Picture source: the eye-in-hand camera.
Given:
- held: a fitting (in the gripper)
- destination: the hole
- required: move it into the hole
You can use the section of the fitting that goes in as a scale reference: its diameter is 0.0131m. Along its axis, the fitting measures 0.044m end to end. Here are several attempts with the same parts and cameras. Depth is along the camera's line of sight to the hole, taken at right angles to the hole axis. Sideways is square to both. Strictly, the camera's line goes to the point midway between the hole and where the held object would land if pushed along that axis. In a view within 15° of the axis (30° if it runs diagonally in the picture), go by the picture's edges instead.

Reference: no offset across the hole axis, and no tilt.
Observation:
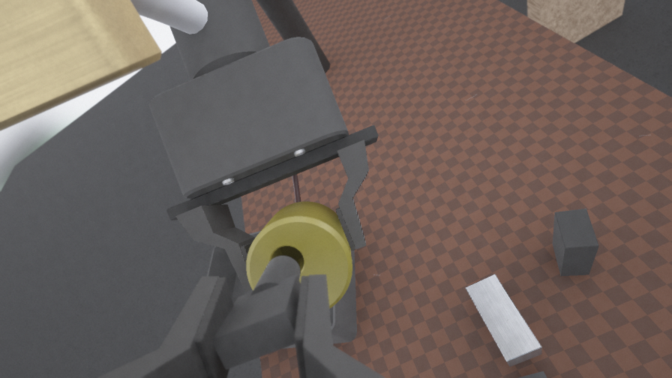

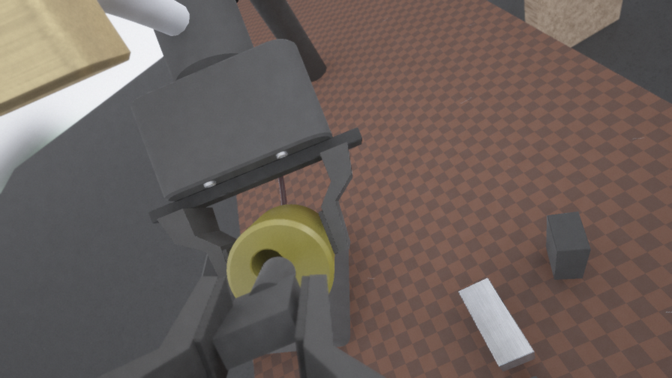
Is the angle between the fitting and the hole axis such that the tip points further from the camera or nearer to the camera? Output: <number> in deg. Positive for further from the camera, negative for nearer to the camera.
1.8

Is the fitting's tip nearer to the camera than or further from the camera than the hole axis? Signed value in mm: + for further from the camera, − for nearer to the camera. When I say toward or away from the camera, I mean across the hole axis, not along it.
-2.8

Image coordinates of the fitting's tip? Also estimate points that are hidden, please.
(278, 272)

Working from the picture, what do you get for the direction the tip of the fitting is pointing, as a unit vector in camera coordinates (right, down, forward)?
[-0.06, -0.14, 0.99]

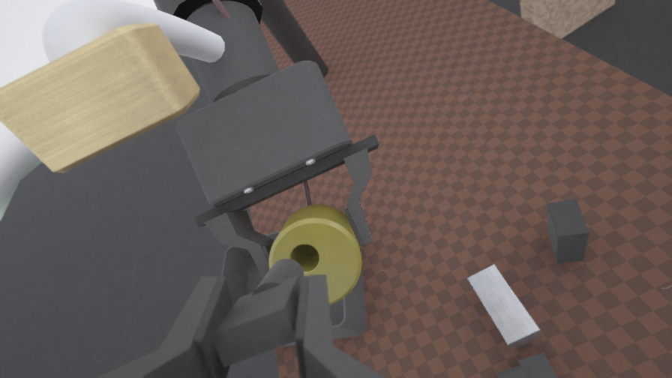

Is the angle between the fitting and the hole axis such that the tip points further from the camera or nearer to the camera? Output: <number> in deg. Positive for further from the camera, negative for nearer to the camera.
1.7

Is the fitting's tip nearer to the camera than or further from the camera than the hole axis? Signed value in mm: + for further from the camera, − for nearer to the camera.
-2.8

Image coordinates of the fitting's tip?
(287, 274)

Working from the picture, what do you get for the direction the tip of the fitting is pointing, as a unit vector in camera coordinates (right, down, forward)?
[0.03, -0.11, 0.99]

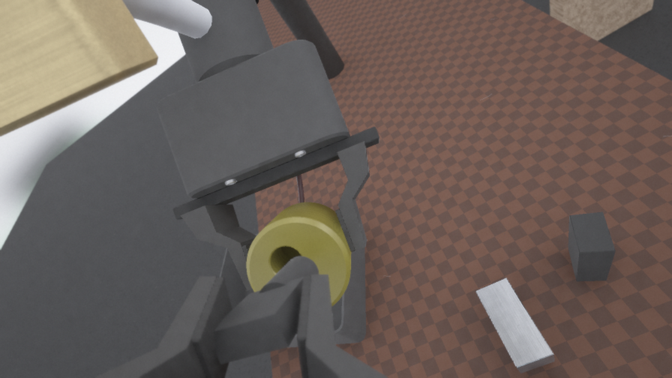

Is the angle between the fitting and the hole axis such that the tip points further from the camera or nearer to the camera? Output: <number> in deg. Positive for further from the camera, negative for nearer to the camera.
-4.2

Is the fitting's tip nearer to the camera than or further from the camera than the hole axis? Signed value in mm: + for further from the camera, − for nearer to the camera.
-4.3

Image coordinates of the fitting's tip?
(302, 272)

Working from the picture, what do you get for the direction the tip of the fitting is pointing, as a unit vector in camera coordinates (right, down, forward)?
[0.21, -0.15, 0.97]
